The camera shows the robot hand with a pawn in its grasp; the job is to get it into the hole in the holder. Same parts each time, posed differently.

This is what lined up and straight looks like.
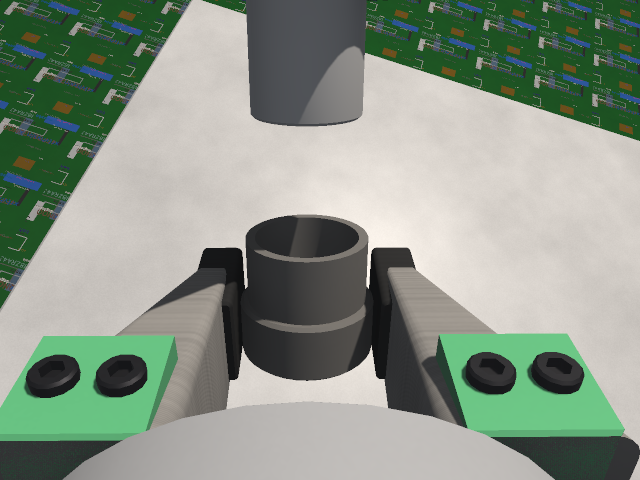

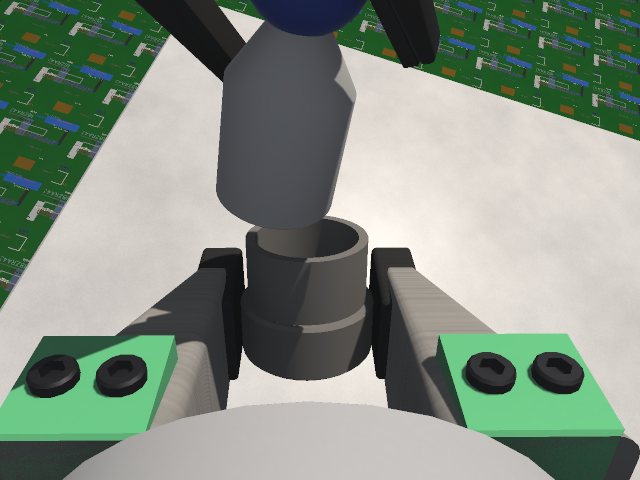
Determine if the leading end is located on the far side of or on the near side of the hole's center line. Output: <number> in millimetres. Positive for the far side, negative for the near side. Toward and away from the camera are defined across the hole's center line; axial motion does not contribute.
-8.6

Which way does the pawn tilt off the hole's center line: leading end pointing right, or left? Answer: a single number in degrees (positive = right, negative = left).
-9

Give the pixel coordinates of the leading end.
[274, 194]

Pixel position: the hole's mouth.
[306, 236]

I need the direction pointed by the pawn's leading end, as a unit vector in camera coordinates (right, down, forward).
[-0.17, 0.76, 0.63]

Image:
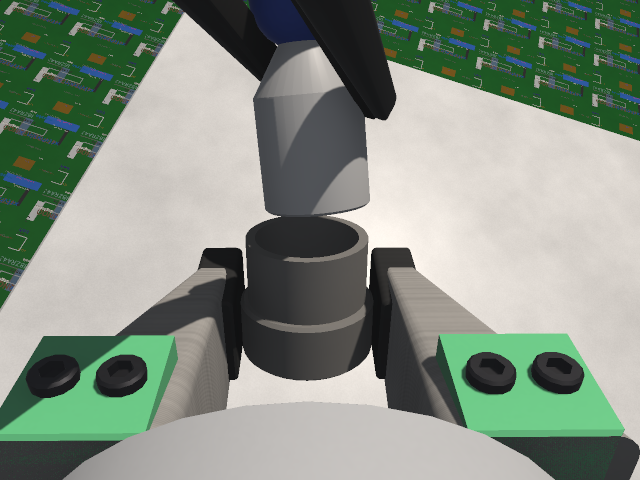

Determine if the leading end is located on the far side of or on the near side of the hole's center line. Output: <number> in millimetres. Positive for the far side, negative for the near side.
-0.1

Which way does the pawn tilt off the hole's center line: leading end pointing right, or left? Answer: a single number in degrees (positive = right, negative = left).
5

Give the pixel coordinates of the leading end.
[317, 206]

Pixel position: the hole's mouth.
[306, 236]

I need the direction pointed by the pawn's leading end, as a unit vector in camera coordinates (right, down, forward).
[0.09, 0.97, 0.24]

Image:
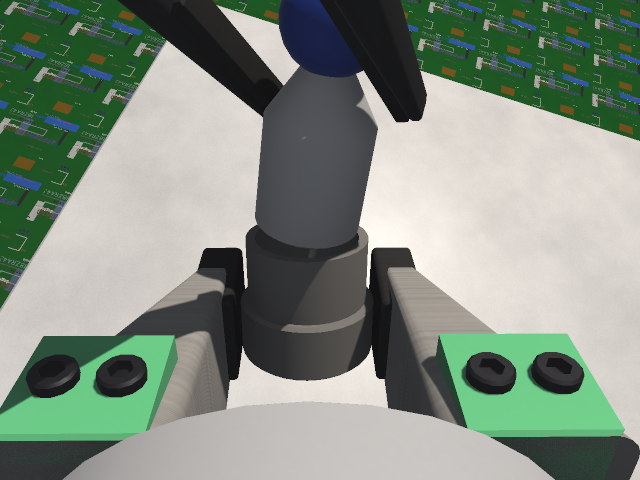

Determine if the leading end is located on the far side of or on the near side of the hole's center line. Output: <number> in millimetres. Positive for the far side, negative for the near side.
0.0

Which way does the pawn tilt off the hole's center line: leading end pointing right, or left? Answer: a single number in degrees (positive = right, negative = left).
-7

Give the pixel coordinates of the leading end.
[306, 221]

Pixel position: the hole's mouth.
[306, 236]

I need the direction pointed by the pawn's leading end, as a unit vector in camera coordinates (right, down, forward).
[-0.13, 0.84, 0.53]

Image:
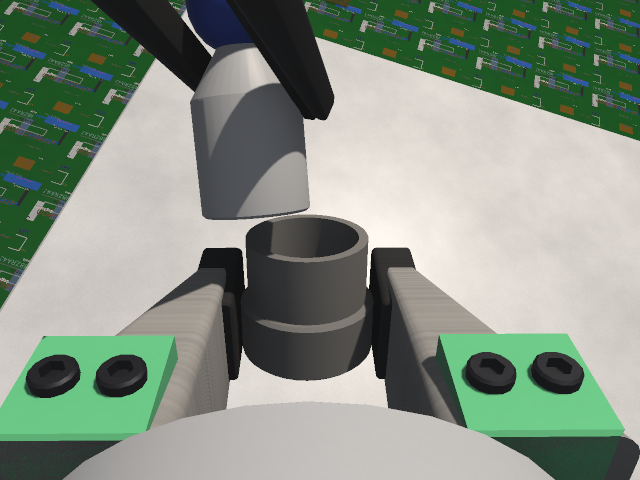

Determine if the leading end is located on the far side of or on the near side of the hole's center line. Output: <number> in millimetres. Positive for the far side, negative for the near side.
-2.3

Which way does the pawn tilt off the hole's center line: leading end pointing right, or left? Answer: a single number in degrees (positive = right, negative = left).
4

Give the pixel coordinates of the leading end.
[256, 213]

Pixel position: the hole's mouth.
[306, 236]

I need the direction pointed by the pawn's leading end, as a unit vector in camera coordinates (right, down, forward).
[0.08, 0.99, 0.15]
